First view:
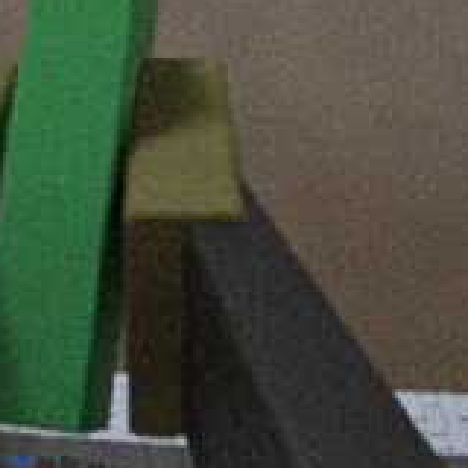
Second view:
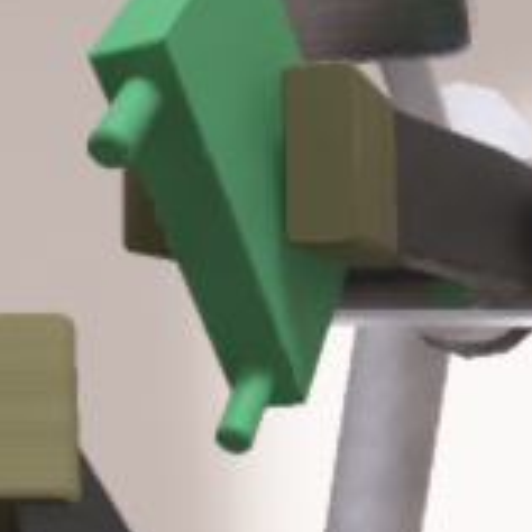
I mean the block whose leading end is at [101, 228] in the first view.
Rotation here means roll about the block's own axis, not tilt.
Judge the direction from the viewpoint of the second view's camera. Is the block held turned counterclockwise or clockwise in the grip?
Counterclockwise
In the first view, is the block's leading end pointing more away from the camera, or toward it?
Away
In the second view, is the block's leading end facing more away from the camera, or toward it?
Toward
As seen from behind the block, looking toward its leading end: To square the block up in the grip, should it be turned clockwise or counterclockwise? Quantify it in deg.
Counterclockwise, 6°
